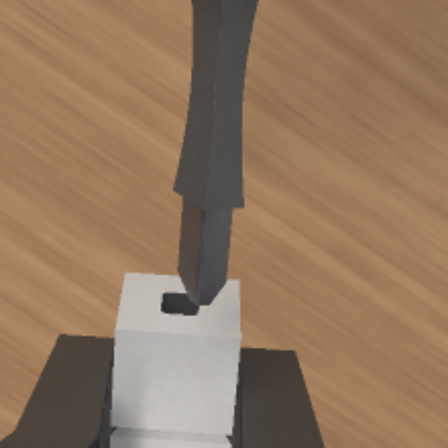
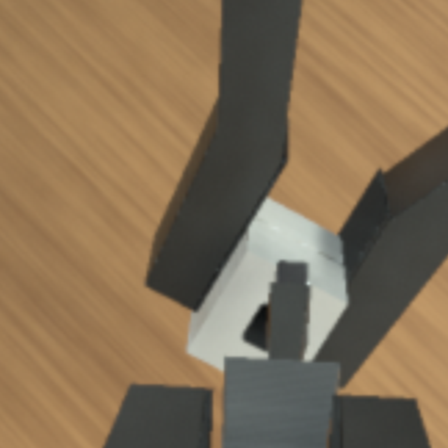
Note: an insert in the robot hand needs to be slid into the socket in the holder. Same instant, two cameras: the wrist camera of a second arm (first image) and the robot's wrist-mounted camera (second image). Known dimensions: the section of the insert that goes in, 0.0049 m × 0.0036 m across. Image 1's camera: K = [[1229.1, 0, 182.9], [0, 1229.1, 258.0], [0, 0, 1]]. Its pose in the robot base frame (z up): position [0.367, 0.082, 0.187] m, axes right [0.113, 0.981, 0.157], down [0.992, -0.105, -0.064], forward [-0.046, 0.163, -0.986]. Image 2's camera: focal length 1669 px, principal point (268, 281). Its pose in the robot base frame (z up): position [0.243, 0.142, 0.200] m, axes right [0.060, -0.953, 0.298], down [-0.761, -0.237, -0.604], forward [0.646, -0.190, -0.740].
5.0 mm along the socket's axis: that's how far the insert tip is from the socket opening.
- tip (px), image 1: (199, 301)
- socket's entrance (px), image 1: (180, 303)
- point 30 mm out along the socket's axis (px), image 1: (199, 39)
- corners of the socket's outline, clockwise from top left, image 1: (162, 291), (199, 294), (198, 316), (160, 313)
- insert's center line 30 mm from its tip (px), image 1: (223, 8)
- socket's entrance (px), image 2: (266, 328)
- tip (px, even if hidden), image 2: (292, 270)
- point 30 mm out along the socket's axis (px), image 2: (264, 445)
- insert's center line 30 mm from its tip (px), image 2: (280, 403)
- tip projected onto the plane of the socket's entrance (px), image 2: (292, 254)
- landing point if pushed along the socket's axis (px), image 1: (196, 344)

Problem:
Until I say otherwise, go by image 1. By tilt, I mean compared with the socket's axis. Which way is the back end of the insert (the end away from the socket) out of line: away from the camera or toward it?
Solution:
Away from the camera

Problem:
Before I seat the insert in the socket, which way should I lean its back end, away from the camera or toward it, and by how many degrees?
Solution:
Toward the camera, by 5.1 degrees.

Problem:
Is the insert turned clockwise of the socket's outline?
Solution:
No.

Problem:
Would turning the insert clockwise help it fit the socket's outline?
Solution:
Yes.

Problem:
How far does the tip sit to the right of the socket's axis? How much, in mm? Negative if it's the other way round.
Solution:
+2.1

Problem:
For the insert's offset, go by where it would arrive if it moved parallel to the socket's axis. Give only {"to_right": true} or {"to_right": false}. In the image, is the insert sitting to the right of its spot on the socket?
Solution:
{"to_right": true}

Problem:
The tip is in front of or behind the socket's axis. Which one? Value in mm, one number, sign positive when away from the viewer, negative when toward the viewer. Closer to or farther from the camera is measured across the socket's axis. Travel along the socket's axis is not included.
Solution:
-9.5

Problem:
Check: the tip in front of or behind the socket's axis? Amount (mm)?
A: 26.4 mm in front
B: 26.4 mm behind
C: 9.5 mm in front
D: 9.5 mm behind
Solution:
C

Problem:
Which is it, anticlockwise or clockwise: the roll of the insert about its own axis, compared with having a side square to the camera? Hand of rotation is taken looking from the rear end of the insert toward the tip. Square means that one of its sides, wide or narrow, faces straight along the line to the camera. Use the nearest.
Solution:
anticlockwise

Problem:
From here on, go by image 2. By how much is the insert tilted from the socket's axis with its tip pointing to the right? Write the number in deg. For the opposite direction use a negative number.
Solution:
+2.7

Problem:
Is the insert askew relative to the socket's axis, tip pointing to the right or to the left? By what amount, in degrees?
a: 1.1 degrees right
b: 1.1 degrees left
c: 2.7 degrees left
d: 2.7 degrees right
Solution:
d
